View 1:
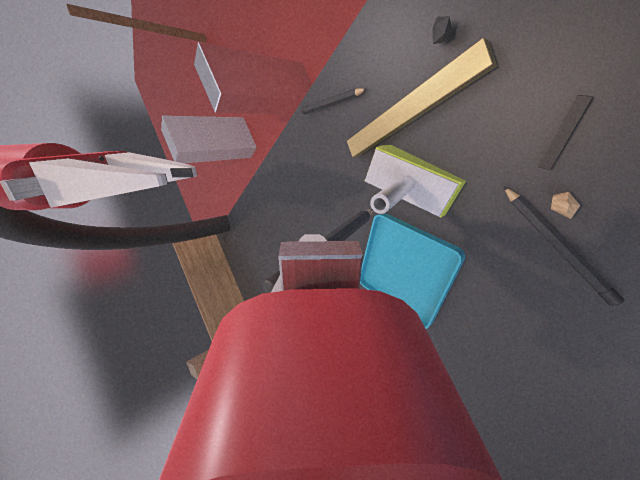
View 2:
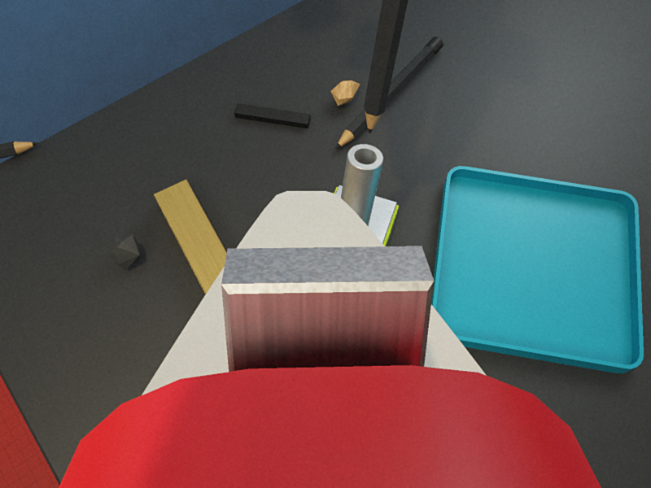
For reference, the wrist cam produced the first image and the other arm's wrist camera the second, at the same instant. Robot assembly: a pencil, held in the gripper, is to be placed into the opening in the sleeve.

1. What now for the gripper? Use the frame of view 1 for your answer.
It's lined up and straight, so guide it straight in.
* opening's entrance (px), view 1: (379, 204)
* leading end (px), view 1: (372, 209)
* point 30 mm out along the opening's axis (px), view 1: (366, 214)
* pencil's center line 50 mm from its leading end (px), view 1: (345, 230)
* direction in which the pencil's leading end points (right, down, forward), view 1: [0.57, -0.41, 0.72]
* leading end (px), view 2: (369, 132)
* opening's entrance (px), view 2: (365, 156)
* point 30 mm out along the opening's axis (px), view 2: (373, 113)
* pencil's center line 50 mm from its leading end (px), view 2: (385, 51)
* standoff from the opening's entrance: 16.9 mm
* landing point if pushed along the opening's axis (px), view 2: (365, 156)
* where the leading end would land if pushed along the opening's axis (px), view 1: (379, 204)
